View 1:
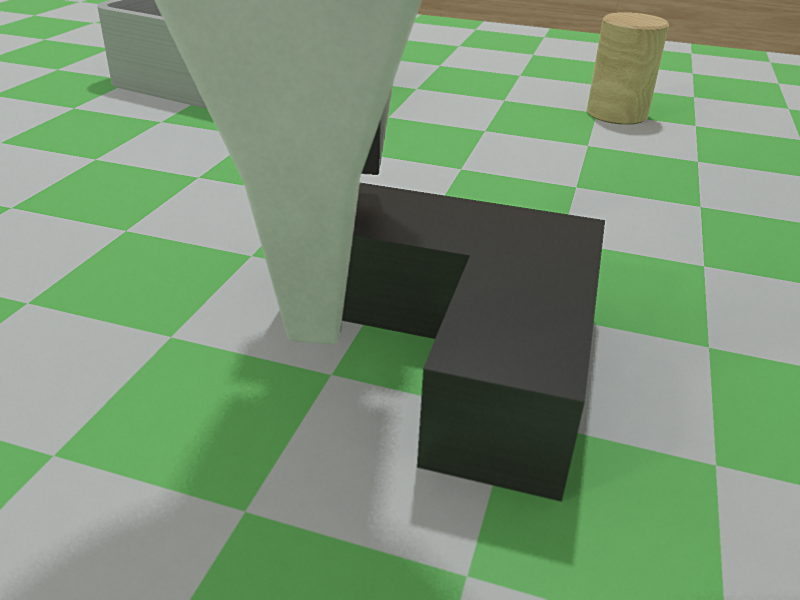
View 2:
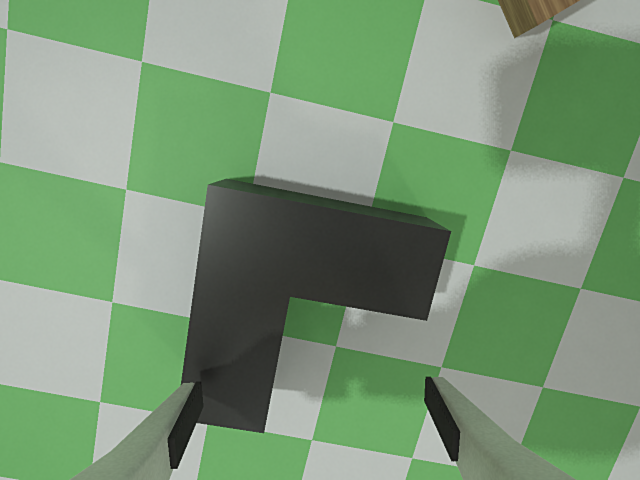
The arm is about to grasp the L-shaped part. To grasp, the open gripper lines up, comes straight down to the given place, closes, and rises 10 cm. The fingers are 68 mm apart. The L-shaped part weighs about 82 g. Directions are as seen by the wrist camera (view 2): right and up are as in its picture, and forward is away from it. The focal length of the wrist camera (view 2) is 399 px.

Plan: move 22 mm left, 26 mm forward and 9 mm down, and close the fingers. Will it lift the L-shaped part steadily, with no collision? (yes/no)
yes

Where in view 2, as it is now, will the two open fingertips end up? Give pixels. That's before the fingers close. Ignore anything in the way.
(165, 391) and (347, 386)

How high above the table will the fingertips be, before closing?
8 mm

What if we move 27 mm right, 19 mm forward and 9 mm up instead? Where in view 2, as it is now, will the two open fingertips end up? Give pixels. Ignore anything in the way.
(294, 347) and (486, 343)

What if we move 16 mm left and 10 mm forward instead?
(164, 381) and (369, 376)

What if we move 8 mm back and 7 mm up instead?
(194, 380) and (431, 374)
